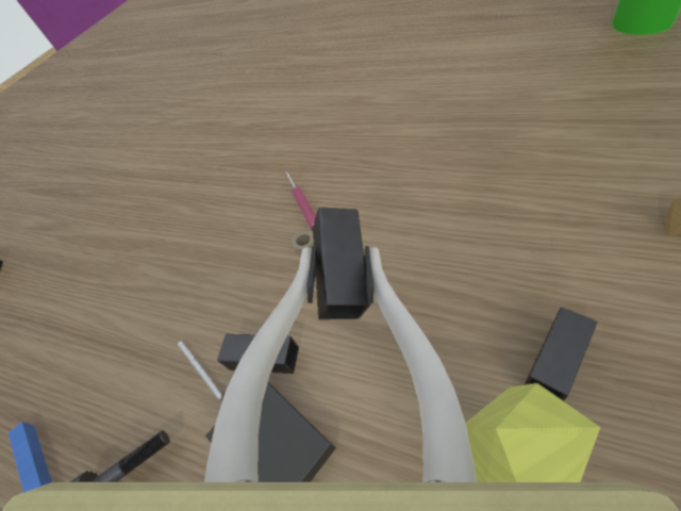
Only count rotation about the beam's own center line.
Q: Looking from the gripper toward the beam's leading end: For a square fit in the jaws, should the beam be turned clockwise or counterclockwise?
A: Counterclockwise

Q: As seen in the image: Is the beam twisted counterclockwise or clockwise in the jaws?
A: Clockwise
